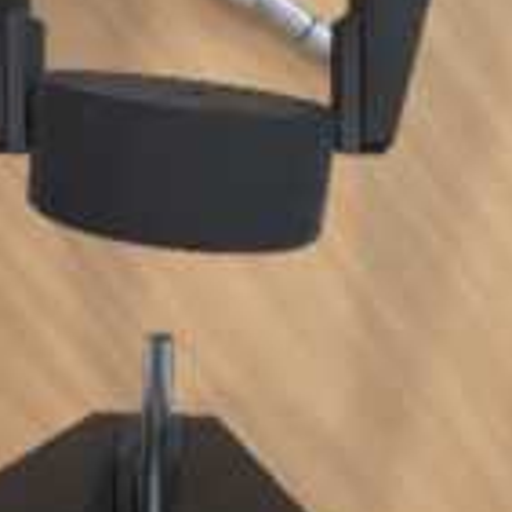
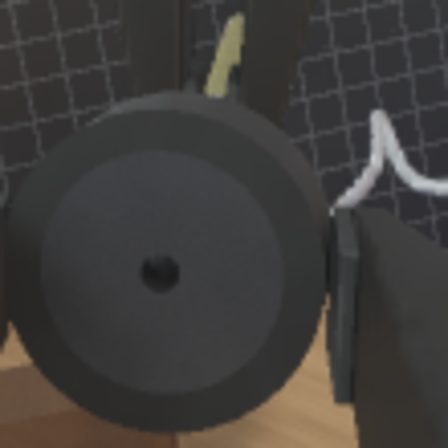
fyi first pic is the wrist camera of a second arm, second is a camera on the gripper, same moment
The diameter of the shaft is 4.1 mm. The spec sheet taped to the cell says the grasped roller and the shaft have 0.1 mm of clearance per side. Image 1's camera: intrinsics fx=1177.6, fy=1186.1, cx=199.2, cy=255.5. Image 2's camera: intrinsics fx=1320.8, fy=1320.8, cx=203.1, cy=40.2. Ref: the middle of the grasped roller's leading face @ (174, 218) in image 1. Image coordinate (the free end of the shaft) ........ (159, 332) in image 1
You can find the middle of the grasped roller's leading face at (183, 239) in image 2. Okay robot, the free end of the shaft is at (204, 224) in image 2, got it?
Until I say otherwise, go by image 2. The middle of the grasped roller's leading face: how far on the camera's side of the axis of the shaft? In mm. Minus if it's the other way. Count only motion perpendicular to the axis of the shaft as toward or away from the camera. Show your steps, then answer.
Image 2: leading end at (183, 239), shaft at (204, 224)
Image 1: leading end at (174, 218), shaft at (159, 332)
Let g be the gap along the axis, d the offset away from image 2's camera, and s the offset to the right in image 2
s ≈ -2.1 mm
In image 2 it looks 2.2 mm out along the axis: 0.3 g + 0.95 d + 0.02 s = 2.2
In image 1 it looks 13.9 mm out along the axis: 0.97 g + 0.22 d + 0.05 s = 13.9
Solving: g = 15.0 mm, d = -2.4 mm
So: 2.4

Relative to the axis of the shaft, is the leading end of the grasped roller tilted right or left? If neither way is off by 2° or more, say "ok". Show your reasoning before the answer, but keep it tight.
Leading end at (183, 239)
10 mm back along its center line: (169, 260)
If it were straight, that would be at (177, 267)
The difference has a component of 9.2 px left
At about 8.85 px/mm, that's 9.2 / 8.85 = 1.0 mm
Its tail end leans asin(1.0 / 10) = 6° that way, so its leading end points right
So: Right
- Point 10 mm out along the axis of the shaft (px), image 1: (161, 254)
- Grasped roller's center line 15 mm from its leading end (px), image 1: (189, 95)
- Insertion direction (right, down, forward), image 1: [-0.03, 0.99, 0.16]
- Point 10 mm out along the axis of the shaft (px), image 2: (199, 249)
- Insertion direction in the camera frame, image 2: [0.06, -0.16, 0.98]
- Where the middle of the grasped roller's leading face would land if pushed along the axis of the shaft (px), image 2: (192, 204)
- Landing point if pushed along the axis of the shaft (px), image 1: (170, 338)
